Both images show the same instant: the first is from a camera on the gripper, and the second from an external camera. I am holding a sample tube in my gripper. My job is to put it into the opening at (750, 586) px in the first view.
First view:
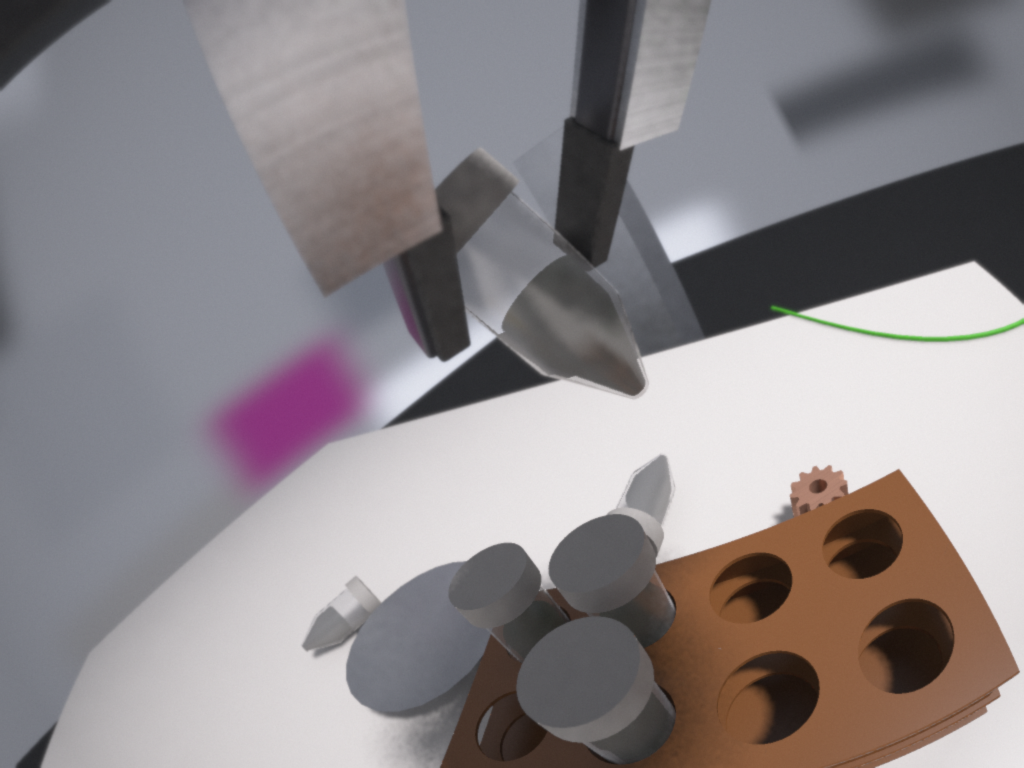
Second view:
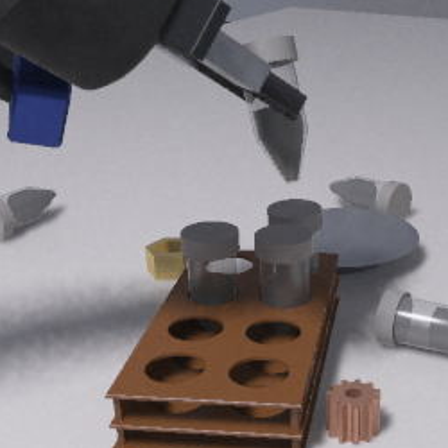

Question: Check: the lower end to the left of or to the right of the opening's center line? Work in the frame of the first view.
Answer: Left
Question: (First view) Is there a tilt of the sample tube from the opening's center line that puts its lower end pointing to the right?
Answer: Yes
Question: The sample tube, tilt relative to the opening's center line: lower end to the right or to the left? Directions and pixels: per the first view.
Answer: Right
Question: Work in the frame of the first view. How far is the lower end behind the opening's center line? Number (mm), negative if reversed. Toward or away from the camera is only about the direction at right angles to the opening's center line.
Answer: 11.2
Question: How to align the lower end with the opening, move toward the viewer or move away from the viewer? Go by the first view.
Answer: Toward
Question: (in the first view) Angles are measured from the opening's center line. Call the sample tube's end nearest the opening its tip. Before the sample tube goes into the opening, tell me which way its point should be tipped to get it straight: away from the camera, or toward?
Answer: Toward
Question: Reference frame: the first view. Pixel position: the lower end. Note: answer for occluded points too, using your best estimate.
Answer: [638, 388]
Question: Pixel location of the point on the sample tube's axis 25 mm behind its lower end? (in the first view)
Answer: [571, 324]
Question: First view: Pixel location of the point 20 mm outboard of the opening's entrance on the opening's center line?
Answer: [739, 548]
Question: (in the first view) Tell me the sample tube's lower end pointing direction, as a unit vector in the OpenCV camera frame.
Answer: [0.74, 0.58, 0.34]
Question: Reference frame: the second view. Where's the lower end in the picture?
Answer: [292, 182]
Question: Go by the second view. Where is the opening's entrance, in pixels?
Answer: [273, 331]
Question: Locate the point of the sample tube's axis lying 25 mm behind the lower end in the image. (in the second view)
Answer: [281, 130]
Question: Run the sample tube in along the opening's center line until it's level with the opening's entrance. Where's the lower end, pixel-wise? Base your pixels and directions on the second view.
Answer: [296, 323]
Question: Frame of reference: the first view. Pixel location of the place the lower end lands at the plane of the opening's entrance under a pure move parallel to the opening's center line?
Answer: [717, 572]
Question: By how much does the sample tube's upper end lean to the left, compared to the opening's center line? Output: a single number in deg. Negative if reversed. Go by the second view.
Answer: 11
